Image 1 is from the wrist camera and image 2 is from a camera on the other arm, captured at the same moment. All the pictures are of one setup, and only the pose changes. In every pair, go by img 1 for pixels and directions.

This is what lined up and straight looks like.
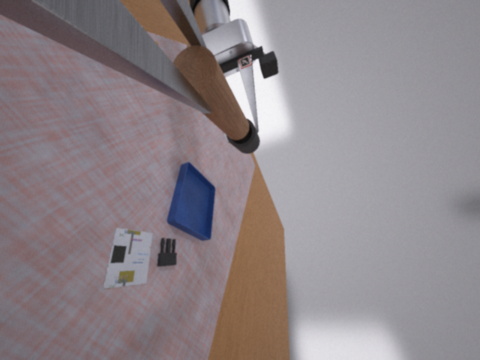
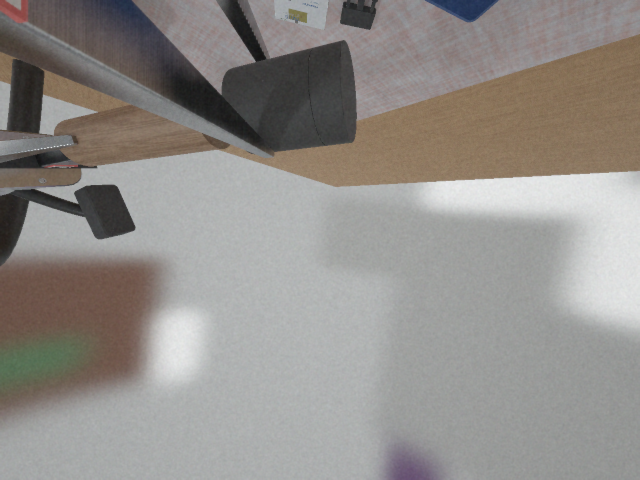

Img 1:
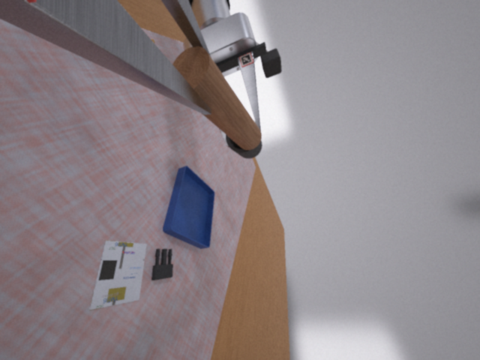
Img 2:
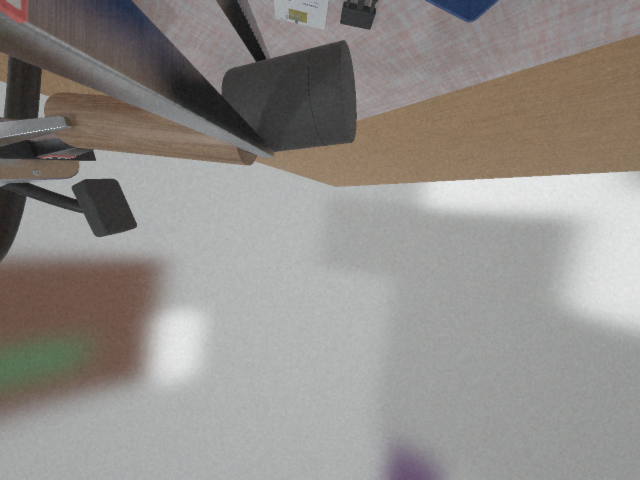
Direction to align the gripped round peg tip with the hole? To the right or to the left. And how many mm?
Left, 11 mm
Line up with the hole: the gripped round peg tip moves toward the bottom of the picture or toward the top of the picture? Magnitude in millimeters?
Up, 3 mm

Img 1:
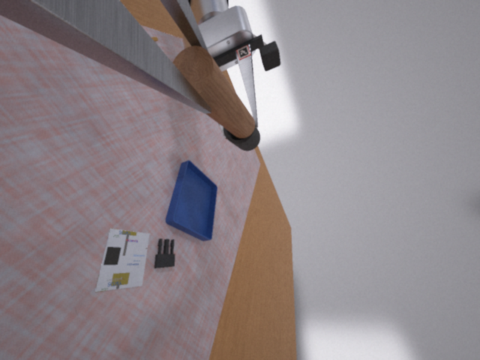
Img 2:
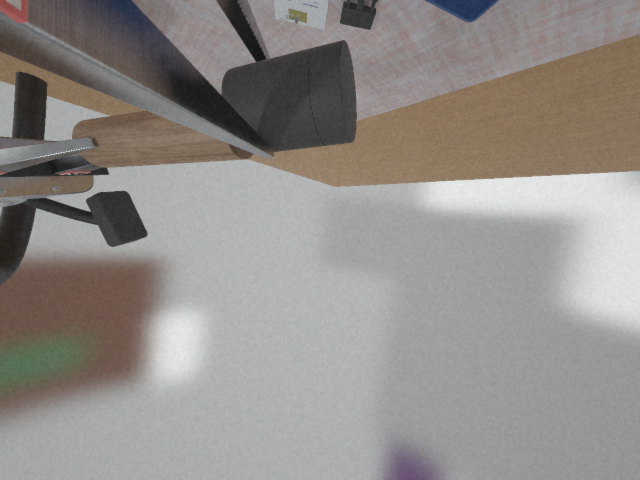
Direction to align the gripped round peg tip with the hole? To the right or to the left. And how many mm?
Left, 7 mm
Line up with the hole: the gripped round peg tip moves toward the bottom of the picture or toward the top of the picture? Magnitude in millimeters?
Down, 1 mm

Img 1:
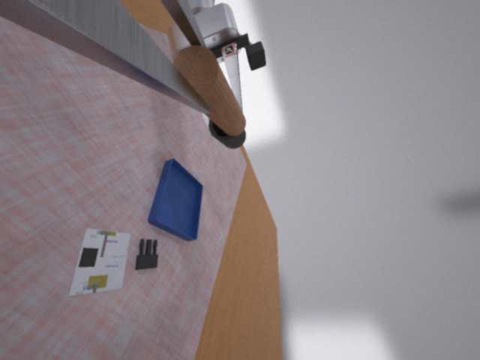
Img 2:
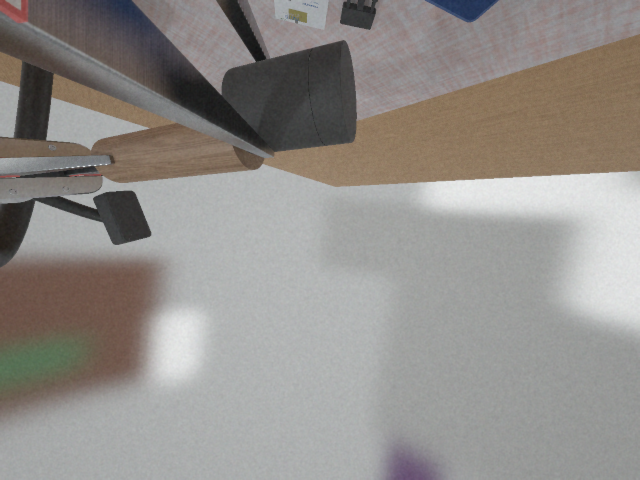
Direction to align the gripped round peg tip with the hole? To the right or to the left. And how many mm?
Left, 14 mm
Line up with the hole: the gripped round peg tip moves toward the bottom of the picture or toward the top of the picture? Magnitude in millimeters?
0 mm
